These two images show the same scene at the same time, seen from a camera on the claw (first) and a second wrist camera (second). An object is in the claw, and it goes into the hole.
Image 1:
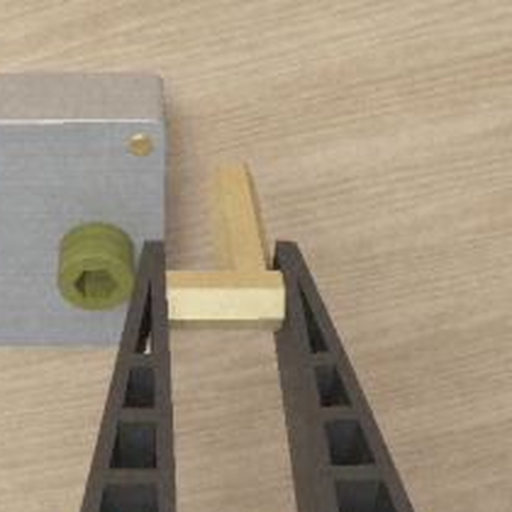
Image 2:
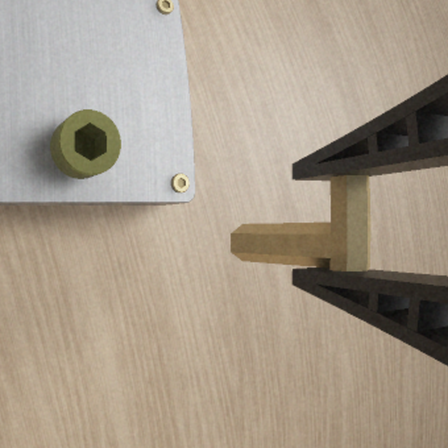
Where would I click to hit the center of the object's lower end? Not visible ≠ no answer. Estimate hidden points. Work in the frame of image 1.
(229, 178)
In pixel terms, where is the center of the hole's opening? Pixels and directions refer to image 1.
(95, 284)
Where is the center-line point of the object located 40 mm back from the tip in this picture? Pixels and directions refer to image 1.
(252, 312)
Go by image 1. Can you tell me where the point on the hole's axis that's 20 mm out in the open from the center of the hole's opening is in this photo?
(94, 353)
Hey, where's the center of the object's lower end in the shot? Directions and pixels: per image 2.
(241, 242)
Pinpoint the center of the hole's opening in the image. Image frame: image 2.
(90, 141)
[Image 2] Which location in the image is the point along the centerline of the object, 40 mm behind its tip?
(362, 245)
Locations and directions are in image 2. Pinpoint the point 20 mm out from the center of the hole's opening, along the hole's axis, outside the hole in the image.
(114, 127)
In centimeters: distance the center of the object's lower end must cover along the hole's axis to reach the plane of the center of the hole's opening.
1.1 cm
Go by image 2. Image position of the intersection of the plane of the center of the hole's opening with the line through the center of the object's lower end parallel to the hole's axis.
(220, 241)
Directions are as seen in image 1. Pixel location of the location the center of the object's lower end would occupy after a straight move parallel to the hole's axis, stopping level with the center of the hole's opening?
(224, 143)
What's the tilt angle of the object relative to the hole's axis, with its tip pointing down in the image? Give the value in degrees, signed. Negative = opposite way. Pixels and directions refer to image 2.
-1
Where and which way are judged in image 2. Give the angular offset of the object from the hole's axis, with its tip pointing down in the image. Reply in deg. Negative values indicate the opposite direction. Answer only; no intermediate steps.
-1
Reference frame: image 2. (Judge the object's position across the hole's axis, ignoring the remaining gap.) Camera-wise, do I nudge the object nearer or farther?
nearer
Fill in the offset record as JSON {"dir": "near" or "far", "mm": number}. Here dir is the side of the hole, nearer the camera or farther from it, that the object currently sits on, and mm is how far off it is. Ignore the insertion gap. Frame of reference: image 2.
{"dir": "far", "mm": 33}
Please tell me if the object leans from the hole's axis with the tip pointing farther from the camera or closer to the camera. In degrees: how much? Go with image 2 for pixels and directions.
closer, 7 degrees
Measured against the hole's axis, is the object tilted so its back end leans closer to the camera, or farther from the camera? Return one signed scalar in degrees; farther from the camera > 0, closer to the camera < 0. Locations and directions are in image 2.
+7
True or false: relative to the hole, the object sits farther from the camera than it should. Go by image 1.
False
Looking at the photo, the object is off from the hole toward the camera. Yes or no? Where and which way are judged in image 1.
Yes
